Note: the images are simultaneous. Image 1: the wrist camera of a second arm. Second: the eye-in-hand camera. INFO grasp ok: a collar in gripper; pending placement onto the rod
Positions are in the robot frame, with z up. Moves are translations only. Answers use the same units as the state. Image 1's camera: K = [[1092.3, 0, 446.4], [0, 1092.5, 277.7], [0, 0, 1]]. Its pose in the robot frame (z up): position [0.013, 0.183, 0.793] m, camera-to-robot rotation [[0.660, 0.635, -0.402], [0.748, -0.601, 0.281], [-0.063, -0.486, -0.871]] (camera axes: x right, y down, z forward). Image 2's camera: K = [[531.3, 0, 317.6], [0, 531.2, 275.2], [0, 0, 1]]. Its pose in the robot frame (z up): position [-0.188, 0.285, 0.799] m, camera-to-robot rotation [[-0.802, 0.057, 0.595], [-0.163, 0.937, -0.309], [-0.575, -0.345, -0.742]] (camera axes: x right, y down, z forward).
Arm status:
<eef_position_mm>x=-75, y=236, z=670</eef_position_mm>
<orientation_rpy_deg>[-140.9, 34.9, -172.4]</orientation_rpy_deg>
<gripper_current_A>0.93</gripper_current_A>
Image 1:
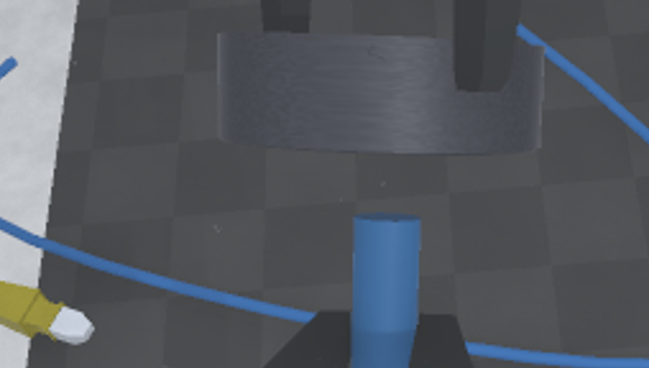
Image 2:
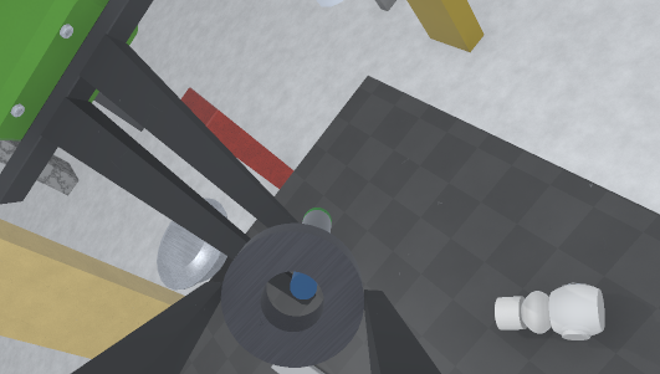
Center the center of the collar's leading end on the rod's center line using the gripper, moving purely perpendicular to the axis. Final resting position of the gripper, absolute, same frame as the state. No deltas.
x=-76, y=238, z=667

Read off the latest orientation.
[-140.9, 34.9, -172.4]
